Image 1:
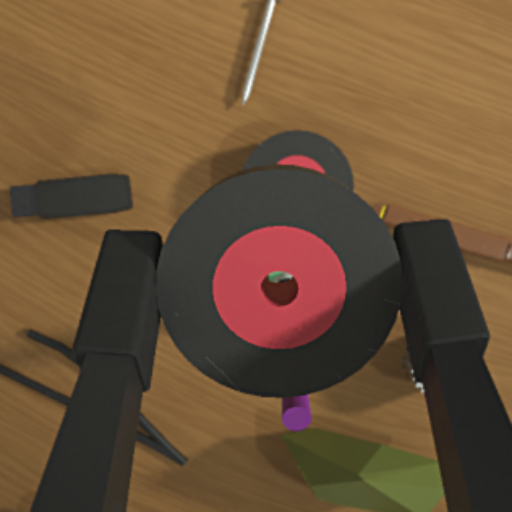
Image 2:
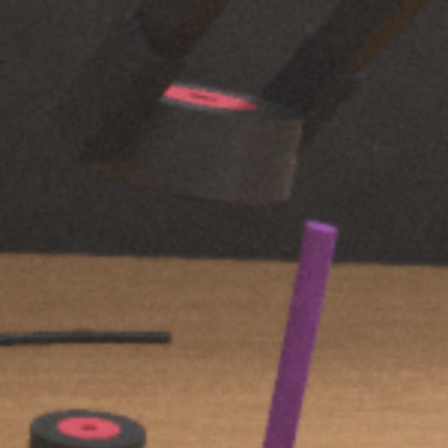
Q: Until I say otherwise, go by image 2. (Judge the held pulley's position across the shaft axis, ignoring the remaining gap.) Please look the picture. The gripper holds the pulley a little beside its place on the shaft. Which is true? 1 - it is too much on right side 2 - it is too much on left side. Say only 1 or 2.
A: 2
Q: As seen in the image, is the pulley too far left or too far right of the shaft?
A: Too far left
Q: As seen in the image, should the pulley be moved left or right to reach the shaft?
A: Right
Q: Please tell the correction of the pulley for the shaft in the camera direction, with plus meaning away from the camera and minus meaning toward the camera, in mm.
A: -19.1 mm
